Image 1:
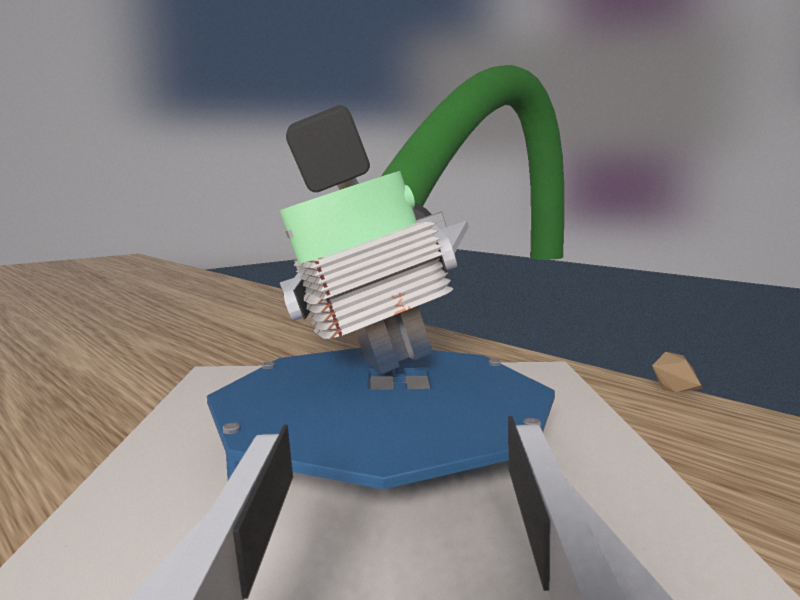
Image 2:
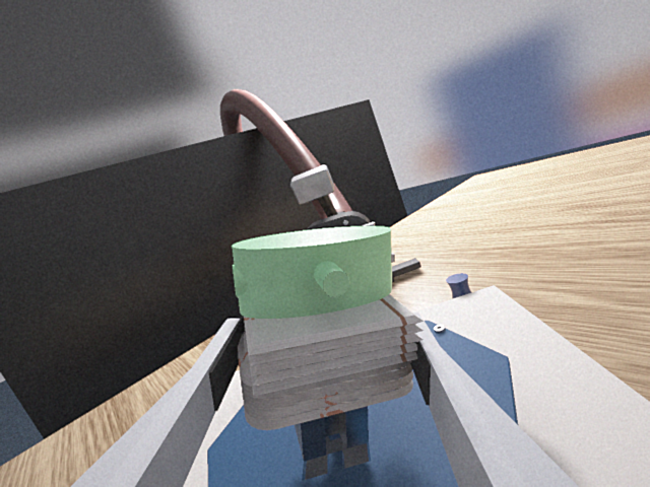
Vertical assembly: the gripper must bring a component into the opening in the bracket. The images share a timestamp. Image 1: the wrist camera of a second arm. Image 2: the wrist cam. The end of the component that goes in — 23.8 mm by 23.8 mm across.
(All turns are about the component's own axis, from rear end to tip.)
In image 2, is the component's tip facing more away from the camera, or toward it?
away
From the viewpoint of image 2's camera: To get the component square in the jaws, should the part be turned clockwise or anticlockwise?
clockwise
